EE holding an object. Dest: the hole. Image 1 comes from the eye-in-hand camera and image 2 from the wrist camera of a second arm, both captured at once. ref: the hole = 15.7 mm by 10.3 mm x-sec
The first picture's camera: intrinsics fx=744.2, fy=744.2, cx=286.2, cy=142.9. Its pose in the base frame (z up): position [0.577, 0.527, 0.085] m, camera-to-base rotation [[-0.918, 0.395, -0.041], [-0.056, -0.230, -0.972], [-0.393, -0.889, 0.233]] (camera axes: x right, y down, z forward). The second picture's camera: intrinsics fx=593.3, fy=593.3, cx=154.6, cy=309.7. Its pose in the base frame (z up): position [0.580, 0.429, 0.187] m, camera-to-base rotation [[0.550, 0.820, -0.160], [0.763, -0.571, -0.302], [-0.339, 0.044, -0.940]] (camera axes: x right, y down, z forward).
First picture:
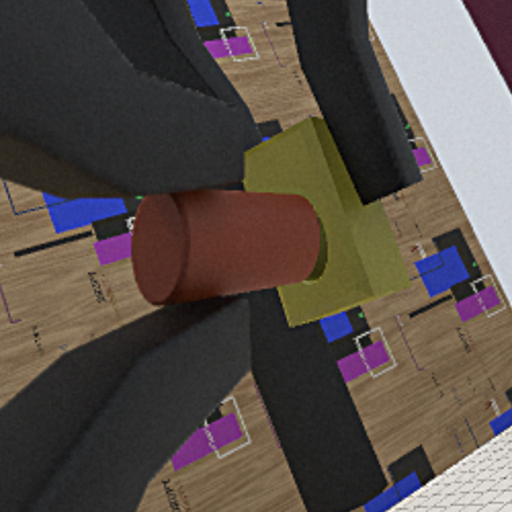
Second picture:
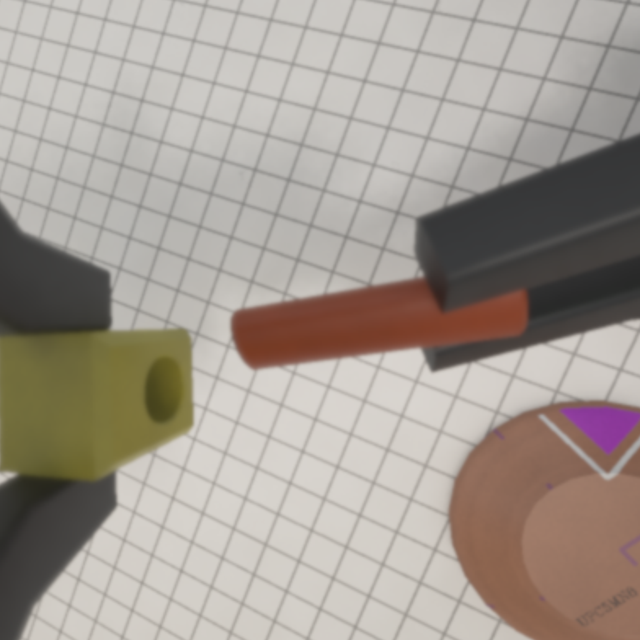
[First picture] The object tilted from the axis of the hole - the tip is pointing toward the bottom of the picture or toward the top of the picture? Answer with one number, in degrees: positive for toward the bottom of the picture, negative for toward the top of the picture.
1
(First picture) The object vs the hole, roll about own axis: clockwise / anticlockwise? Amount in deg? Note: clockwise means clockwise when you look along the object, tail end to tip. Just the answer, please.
22° clockwise
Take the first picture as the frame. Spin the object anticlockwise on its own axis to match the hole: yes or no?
yes
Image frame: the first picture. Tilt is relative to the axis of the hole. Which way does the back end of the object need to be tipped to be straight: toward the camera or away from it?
The back end needs to be tipped away from the camera.
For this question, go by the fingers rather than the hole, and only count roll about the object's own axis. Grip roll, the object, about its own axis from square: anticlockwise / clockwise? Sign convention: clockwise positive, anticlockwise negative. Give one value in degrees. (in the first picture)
1
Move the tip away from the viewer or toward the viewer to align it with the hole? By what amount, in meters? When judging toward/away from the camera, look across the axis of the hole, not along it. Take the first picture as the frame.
0.0075 m away
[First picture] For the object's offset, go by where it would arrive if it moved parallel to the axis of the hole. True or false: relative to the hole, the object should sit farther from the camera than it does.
True
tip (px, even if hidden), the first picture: (297, 238)
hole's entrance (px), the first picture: (299, 238)
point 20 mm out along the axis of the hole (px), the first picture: (228, 246)
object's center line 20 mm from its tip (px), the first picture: (230, 242)
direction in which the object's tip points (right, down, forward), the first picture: [0.46, 0.09, 0.88]
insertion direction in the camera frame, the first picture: [0.57, 0.04, 0.82]
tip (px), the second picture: (243, 340)
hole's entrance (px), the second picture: (166, 389)
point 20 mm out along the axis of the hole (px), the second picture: (296, 391)
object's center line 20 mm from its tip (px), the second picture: (383, 319)
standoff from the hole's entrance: 0.0120 m
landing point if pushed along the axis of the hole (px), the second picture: (169, 341)
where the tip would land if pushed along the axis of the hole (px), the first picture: (336, 234)
